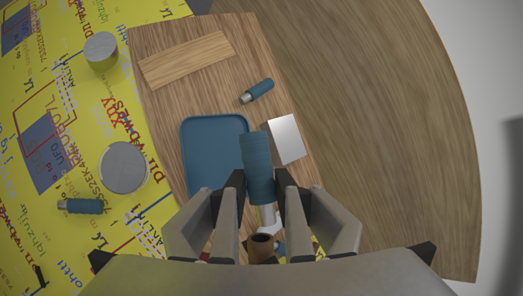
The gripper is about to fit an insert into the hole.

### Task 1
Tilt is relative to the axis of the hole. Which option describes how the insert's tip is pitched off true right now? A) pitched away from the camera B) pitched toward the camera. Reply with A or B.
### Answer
B

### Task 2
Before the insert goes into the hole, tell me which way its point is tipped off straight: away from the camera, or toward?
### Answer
Toward

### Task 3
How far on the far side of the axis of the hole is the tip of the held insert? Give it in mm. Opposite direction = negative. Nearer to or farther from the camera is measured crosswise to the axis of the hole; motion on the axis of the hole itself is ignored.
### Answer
-11.8

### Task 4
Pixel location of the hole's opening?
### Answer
(260, 237)

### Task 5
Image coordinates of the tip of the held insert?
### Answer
(267, 223)

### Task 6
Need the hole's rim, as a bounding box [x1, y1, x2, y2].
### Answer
[251, 234, 269, 242]

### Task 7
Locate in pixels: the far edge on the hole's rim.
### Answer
(260, 234)

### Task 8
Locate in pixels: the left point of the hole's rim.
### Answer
(251, 238)

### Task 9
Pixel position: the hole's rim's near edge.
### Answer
(260, 242)

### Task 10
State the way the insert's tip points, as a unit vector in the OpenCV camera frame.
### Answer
[0.16, 0.99, -0.01]

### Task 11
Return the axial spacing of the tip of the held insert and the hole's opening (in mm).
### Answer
19.4 mm

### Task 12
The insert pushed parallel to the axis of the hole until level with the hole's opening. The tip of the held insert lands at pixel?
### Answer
(267, 243)
